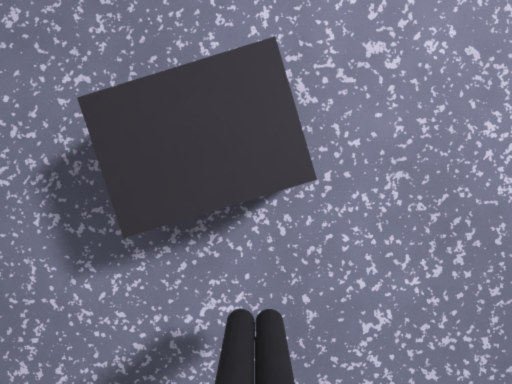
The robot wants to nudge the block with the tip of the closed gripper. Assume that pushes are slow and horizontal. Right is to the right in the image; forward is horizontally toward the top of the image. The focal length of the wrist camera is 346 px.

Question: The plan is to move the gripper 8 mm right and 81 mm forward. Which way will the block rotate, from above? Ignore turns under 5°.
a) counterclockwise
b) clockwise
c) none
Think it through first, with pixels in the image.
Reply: The push goes from (255, 324) to (273, 134).
In the image, it goes mostly up.
The center of mass is at (206, 143). Projected to the push's height, it's at (200, 140).
The push's line passes right of the center of mass.
Pushing up, right of the center of mass, turns it counterclockwise.
Answer: a

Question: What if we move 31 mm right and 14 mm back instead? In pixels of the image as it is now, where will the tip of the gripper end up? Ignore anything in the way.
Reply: (326, 356)

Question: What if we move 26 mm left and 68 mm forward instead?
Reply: (192, 166)

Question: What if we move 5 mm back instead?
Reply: (255, 335)
